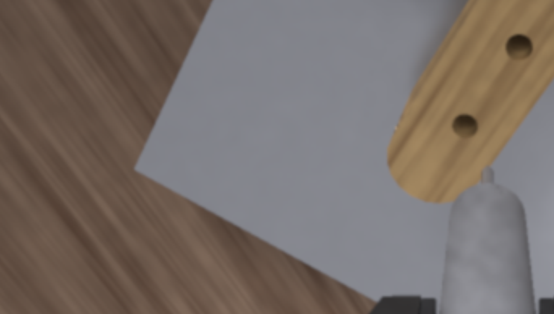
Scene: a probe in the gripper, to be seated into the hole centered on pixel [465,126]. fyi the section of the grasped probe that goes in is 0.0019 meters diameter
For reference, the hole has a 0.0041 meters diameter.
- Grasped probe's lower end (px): (487, 166)
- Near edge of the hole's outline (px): (467, 114)
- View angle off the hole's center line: 23.5°
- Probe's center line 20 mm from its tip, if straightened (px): (477, 229)
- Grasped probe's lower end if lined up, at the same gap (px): (463, 131)
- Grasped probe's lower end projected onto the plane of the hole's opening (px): (488, 160)

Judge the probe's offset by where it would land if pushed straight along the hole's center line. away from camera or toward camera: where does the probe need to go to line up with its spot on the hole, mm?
toward camera, 5.1 mm

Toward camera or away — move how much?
5.1 mm toward the camera.

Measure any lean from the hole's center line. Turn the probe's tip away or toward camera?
toward
